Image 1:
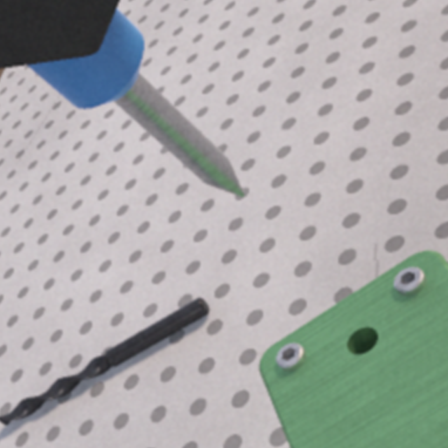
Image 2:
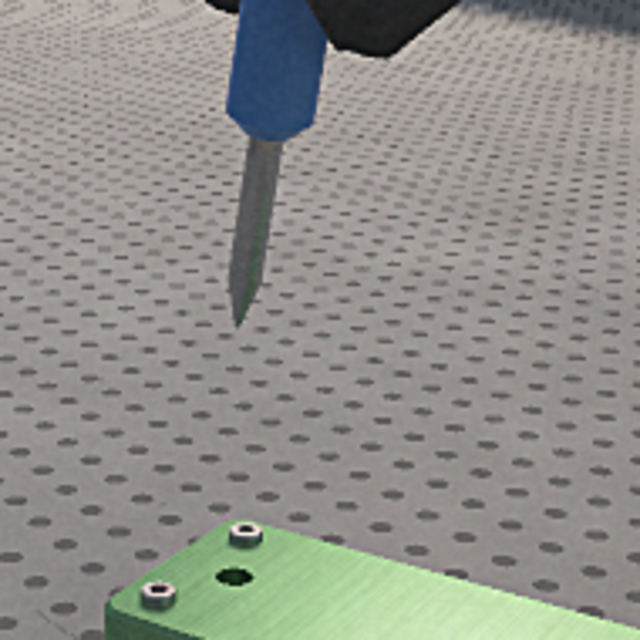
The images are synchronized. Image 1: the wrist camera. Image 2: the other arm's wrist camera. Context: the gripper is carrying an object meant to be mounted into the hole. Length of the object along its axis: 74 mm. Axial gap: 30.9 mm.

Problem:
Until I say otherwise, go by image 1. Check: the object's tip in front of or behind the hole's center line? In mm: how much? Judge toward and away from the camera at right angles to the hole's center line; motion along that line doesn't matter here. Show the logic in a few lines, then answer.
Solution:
Image 1: lower end at (242, 195), hole at (362, 340)
Image 2: lower end at (237, 326), hole at (234, 576)
Let g be the gap along the axis, d the offset away from image 1's camera, and s the offset to the right in image 1
s ≈ 0.0 mm
In image 1 it looks 21.8 mm out along the axis: 0.71 g + 0.71 d = 21.8
In image 2 it looks 0.1 mm across the axis (right is positive): -0.91 d + 0.41 s = 0.1
Solving: g = 30.8 mm, d = -0.1 mm
Answer: 0.1 mm in front
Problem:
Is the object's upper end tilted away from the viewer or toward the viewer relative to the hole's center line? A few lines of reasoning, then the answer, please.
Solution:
Lower end at (242, 195)
20 mm back along its center line: (142, 102)
If it were straight, that would be at (144, 75)
The difference has a component of 14.6 px toward the viewer
At about 4.01 px/mm, that's 14.6 / 4.01 = 3.6 mm
Its upper end leans asin(3.6 / 20) = 10° that way, so its lower end points away from the viewer
Answer: toward
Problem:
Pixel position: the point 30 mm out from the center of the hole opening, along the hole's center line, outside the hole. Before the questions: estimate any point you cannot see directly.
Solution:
(246, 199)
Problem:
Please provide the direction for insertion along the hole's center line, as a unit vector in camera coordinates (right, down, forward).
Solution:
[0.61, 0.60, 0.52]
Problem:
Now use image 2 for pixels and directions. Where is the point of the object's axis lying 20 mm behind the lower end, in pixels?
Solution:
(261, 167)
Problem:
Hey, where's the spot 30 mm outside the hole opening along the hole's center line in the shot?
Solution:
(236, 334)
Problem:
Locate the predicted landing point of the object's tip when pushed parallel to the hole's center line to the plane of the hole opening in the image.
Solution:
(235, 577)
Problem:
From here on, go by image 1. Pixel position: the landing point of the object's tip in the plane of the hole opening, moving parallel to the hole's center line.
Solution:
(362, 341)
